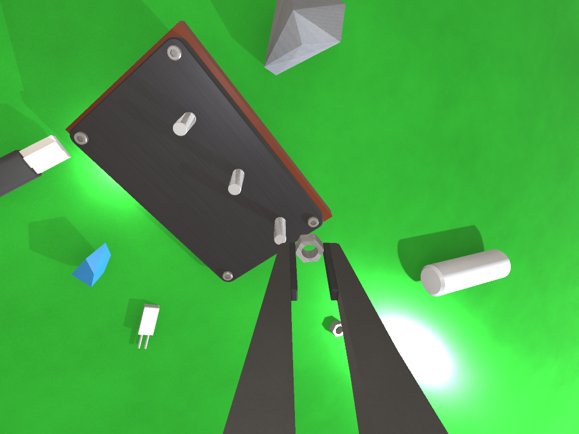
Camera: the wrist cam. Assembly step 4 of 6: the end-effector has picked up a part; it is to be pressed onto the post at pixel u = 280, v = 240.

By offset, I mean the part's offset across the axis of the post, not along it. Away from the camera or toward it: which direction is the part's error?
Toward the camera.
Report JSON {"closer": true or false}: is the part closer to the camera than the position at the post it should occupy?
{"closer": true}
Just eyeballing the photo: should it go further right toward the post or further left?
It should go further left.
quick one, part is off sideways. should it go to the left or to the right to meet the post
to the left
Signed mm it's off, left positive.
-12.3 mm
